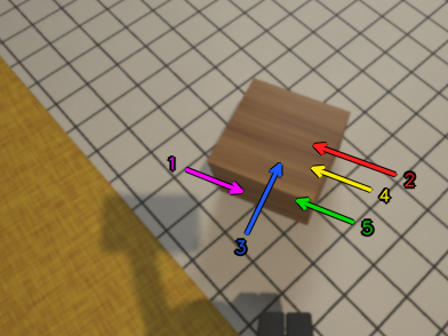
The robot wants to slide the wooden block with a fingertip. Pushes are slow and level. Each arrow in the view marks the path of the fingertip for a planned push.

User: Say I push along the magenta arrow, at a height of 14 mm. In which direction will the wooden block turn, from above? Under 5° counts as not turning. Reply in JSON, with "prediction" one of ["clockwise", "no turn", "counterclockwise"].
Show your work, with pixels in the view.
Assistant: The push goes from (186, 169) to (241, 191).
In the view, it goes mostly right.
The center of mass is at (281, 153). Projected to the push's height, it's at (281, 158).
The push's line passes below the center of mass.
Pushing right, below the center of mass, turns it counterclockwise.
Answer: {"prediction": "counterclockwise"}
